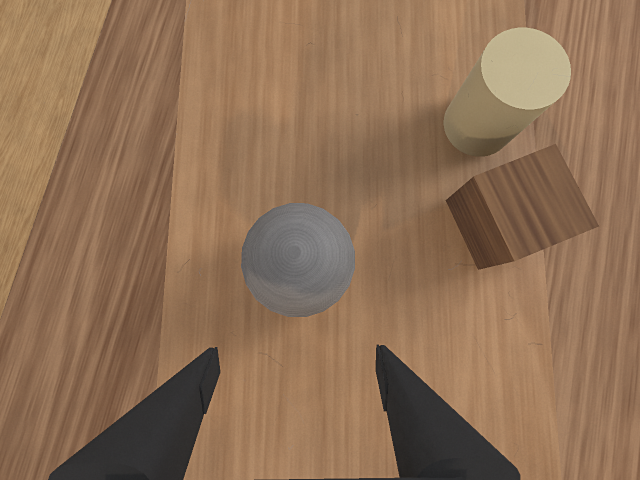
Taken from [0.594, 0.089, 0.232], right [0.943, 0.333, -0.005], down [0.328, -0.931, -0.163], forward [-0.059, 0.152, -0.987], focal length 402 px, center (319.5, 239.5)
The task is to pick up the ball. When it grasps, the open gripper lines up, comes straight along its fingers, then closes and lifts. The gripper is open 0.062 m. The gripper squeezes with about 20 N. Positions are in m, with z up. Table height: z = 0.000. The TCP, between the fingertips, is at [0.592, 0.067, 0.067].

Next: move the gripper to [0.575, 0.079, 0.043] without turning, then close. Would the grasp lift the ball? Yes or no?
No
